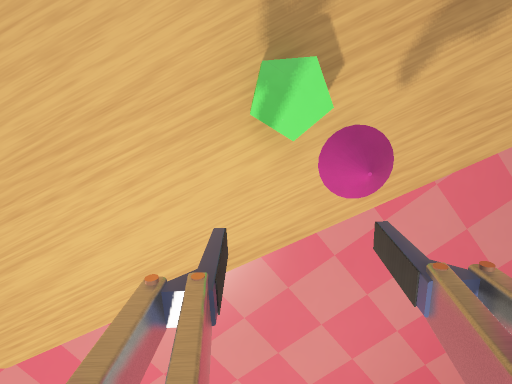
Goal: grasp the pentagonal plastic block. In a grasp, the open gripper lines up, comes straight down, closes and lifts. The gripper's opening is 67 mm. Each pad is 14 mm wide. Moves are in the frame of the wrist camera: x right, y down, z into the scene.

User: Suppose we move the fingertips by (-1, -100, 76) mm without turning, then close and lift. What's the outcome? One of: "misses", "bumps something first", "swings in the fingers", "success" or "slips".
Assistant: success
